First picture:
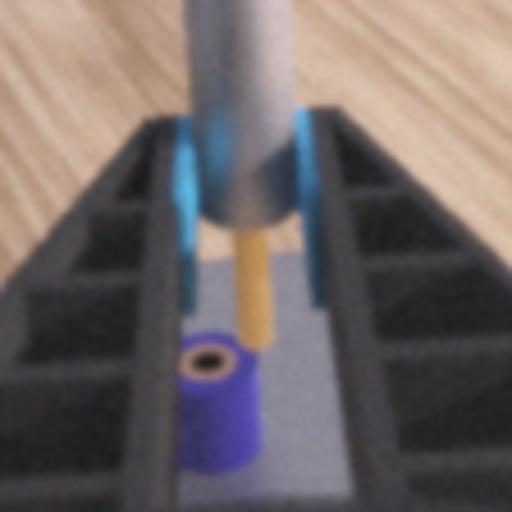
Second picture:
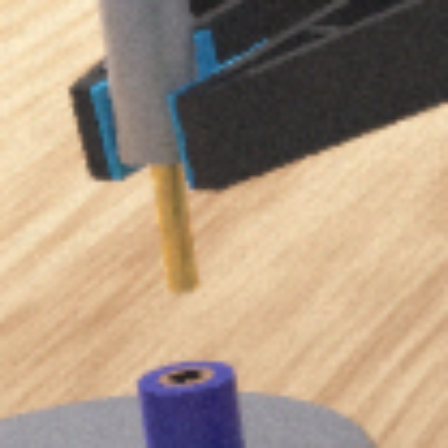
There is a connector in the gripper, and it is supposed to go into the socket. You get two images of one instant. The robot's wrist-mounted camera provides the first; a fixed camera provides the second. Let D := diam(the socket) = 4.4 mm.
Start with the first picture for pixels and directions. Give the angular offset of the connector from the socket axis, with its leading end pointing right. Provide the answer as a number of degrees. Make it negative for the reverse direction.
0
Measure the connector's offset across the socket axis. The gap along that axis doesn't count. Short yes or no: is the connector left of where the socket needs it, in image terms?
No
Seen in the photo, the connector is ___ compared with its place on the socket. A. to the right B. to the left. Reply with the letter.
A
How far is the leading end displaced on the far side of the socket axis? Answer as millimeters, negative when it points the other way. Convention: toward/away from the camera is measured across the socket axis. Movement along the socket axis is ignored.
-8.2
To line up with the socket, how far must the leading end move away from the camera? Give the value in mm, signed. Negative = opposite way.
+8.2
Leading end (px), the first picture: (255, 343)
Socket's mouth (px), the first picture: (207, 362)
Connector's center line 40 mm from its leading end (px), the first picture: (237, 17)
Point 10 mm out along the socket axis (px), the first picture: (202, 291)
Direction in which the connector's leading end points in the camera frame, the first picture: [0.04, 0.91, 0.40]
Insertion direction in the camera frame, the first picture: [0.04, 0.91, 0.40]
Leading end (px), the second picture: (184, 290)
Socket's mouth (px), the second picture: (186, 377)
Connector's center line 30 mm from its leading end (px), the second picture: (151, 61)
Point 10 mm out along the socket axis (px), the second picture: (175, 301)
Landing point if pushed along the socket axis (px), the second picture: (193, 351)
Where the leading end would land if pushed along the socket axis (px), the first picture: (259, 403)
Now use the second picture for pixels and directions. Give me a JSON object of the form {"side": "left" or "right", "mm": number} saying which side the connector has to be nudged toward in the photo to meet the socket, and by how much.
{"side": "left", "mm": 1.3}
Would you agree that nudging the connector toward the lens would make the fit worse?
No
